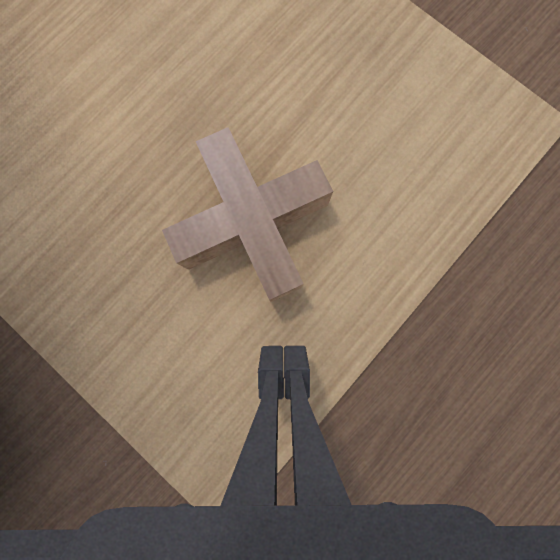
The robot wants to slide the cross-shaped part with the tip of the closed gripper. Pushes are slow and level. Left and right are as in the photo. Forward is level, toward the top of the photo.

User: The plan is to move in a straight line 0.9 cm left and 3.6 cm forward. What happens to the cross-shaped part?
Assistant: It slides along with almost no turn.
